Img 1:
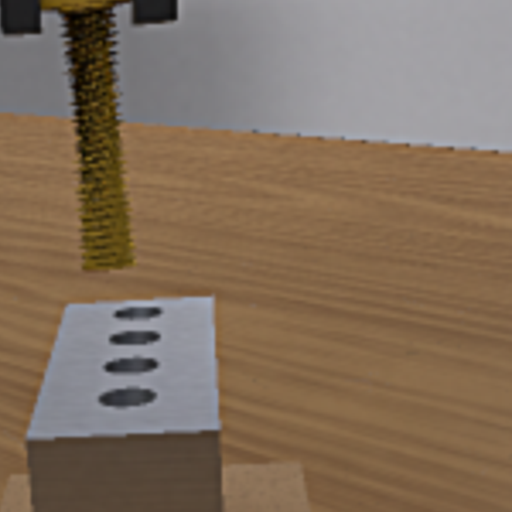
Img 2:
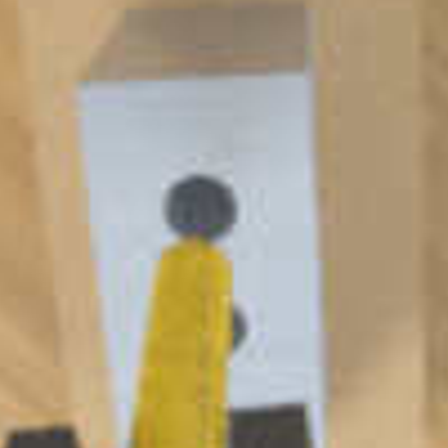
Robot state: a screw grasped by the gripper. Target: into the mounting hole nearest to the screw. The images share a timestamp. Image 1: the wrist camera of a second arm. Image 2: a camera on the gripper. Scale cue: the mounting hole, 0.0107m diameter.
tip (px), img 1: [109, 267]
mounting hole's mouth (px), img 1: [127, 397]
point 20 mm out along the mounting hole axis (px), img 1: [119, 288]
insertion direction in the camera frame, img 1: [0.09, 0.93, 0.34]
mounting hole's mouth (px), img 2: [200, 209]
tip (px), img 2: [193, 271]
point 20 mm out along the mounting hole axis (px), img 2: [186, 269]
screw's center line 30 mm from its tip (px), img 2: [178, 426]
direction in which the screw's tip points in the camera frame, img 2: [0.00, -0.50, 0.87]
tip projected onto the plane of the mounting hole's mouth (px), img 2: [209, 199]
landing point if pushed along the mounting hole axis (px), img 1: [118, 400]

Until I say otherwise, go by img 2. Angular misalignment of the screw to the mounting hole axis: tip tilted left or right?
left

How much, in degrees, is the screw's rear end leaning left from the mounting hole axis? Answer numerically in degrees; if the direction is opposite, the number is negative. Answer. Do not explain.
-3.4

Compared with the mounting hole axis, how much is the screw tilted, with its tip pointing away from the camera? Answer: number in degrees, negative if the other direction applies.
-6.6

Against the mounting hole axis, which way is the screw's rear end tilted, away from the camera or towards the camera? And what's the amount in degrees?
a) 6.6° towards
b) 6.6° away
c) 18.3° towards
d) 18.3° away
b

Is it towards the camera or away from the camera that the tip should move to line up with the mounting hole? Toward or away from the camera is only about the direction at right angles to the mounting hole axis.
away

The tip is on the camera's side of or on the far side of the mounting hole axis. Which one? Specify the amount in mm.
camera's side, 1.9 mm

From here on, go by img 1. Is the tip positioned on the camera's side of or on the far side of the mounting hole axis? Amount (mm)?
camera's side, 1.5 mm

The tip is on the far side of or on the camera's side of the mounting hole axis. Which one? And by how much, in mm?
camera's side, 1.5 mm
